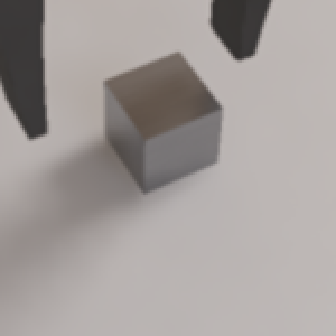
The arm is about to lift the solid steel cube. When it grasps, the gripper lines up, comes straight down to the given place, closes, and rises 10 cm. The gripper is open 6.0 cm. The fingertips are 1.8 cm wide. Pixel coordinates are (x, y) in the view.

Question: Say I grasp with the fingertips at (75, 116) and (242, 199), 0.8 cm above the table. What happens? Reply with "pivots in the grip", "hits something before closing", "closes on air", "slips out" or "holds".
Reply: holds
